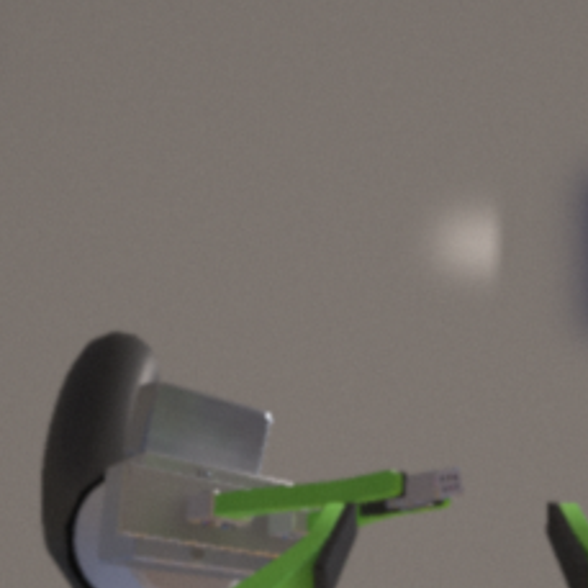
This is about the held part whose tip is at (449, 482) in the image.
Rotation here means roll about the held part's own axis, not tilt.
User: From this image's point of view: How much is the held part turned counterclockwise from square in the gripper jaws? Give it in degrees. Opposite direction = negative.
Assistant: 17

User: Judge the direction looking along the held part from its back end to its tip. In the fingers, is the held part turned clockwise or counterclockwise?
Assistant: Clockwise
